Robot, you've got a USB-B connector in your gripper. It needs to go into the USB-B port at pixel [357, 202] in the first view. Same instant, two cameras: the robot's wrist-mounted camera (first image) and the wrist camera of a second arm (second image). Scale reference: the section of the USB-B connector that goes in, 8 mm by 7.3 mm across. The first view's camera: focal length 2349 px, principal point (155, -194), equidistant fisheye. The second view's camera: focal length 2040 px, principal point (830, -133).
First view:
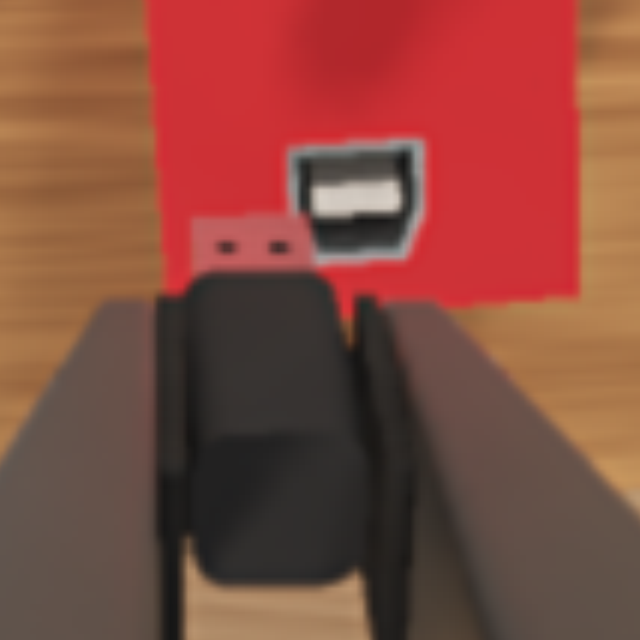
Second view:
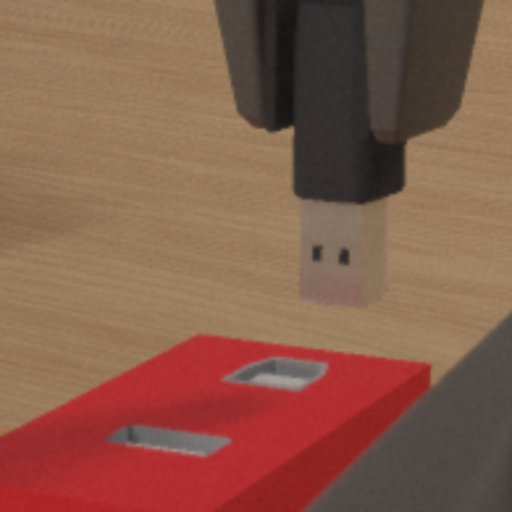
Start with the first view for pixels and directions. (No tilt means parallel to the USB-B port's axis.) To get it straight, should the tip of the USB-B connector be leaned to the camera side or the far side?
Lean it 2° to the far side.
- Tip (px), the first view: (247, 262)
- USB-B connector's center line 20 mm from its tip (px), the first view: (265, 397)
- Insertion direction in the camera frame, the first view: [0.00, -0.20, 0.98]
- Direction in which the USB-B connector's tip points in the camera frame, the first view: [-0.02, -0.23, 0.97]
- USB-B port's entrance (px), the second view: (281, 372)
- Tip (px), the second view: (348, 297)
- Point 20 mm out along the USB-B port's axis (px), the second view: (282, 202)
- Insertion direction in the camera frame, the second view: [-0.03, 1.00, 0.08]
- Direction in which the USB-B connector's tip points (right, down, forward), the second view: [-0.03, 1.00, 0.05]
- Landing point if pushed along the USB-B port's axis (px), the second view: (347, 381)
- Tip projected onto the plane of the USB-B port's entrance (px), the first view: (242, 211)
